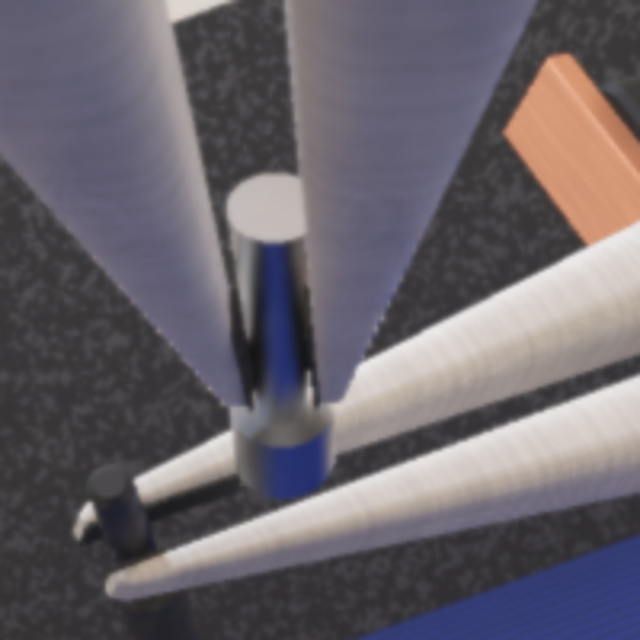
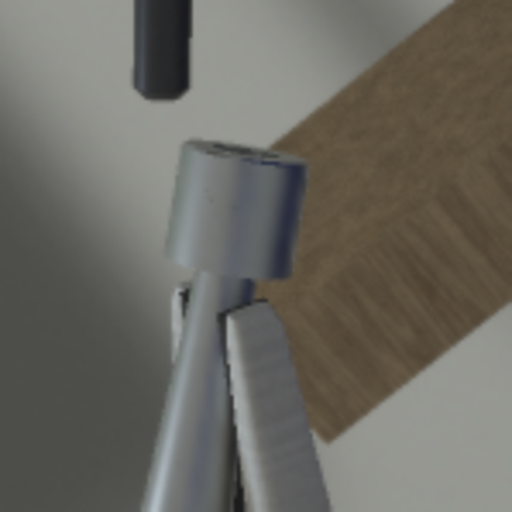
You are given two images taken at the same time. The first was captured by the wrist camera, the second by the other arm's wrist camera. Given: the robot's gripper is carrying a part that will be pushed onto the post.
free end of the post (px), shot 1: (109, 482)
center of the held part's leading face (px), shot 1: (284, 459)
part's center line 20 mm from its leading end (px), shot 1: (279, 348)
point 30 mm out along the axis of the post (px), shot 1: (62, 356)
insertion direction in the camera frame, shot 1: [0.03, 0.42, 0.91]
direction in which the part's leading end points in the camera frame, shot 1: [0.00, 0.58, 0.82]
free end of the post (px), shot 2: (161, 98)
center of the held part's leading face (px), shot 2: (246, 151)
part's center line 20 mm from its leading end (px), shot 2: (210, 369)
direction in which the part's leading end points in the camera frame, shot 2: [0.16, -0.99, -0.03]
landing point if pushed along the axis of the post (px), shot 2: (246, 138)
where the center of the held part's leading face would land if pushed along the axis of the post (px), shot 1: (284, 463)
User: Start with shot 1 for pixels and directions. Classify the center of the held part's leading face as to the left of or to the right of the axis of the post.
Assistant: right
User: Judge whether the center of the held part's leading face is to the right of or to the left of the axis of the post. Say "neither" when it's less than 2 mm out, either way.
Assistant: right
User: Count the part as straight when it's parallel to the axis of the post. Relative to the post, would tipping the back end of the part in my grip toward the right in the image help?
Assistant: No
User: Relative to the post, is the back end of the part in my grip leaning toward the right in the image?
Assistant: Yes
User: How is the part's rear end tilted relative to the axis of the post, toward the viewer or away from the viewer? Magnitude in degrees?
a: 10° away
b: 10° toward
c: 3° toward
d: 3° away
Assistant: a
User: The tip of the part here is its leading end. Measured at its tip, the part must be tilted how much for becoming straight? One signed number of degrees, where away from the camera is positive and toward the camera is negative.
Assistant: +10°
